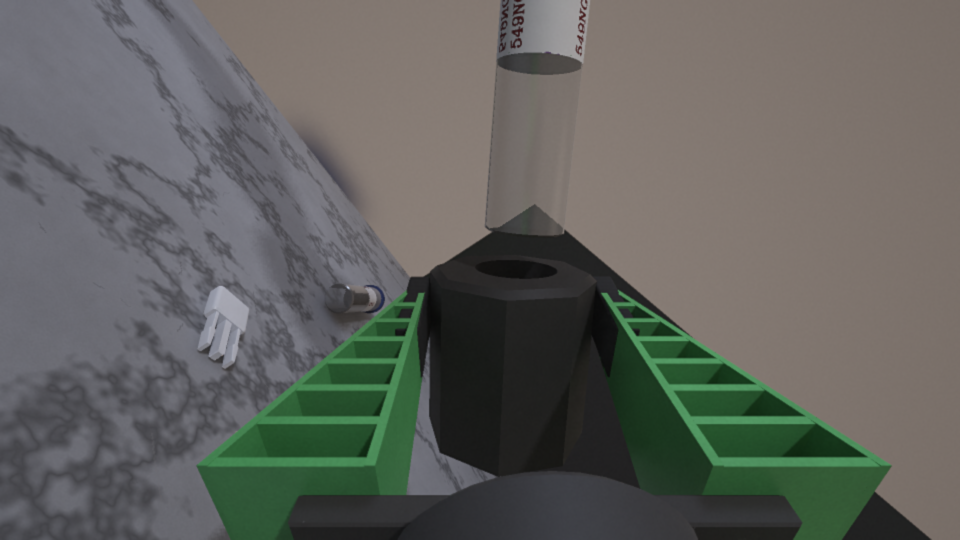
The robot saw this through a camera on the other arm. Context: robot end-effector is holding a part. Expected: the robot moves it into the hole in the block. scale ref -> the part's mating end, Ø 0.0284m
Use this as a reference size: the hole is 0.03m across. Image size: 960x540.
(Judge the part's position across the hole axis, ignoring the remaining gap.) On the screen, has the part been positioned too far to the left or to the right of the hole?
It has been positioned too far to the right.
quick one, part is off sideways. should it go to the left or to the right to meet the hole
to the left
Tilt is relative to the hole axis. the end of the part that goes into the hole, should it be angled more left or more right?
right
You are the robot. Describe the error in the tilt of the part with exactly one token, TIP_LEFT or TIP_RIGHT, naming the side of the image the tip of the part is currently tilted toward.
TIP_LEFT
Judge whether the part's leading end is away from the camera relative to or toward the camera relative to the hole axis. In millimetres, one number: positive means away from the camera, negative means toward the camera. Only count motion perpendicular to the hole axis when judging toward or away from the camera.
+0.8
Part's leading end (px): (523, 232)
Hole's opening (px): (516, 268)
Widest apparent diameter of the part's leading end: 71 px
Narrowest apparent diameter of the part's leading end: 9 px
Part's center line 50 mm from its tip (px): (537, 83)
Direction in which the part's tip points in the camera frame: [-0.07, 0.97, 0.22]
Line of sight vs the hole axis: 77 degrees
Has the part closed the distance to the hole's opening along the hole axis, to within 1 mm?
No
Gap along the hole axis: 13.4 mm
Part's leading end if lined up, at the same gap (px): (518, 232)
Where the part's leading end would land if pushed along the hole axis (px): (521, 268)
